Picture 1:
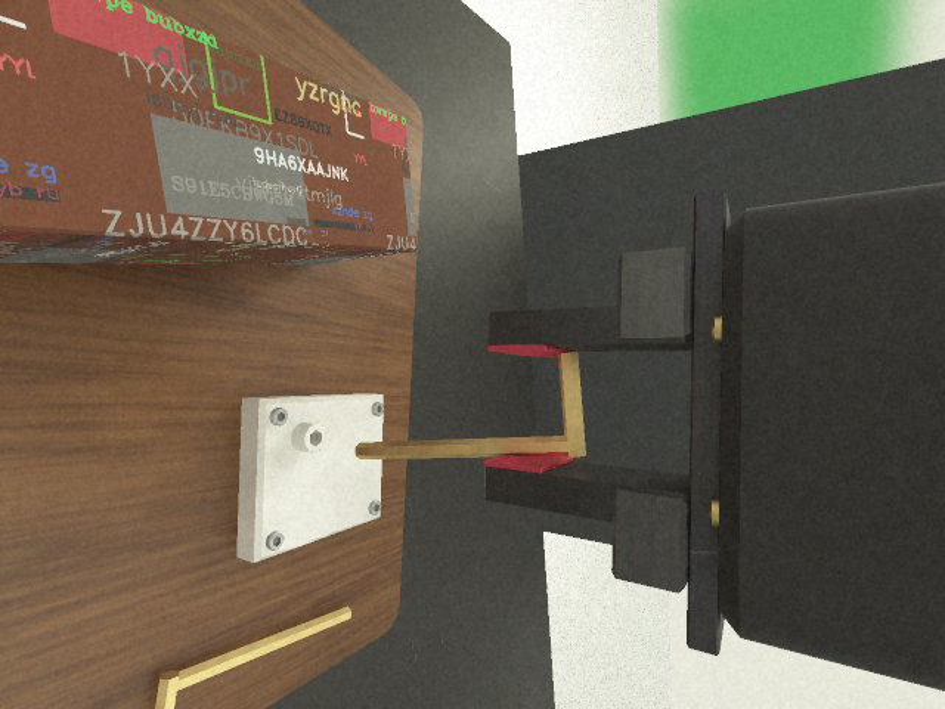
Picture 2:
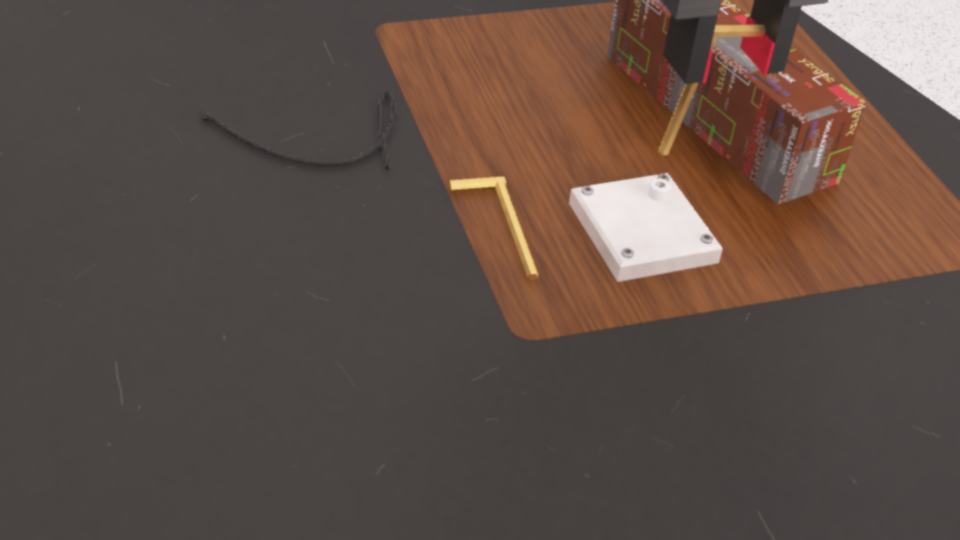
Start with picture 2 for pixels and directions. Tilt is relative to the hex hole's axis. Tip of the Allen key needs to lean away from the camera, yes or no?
No
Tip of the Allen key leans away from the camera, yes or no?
Yes
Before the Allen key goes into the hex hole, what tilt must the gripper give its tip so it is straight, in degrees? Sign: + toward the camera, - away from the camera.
+2°
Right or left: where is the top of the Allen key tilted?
right
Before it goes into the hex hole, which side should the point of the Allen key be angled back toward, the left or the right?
It should be angled back toward the right.
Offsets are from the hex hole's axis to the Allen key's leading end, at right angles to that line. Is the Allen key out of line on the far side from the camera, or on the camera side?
On the camera side, 1 mm.
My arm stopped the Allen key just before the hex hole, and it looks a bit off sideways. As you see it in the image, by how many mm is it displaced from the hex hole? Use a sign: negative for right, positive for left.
+2 mm
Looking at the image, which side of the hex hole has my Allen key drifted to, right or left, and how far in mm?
Left, 2 mm
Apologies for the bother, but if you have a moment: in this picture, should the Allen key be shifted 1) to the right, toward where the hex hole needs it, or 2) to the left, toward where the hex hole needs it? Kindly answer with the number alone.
1
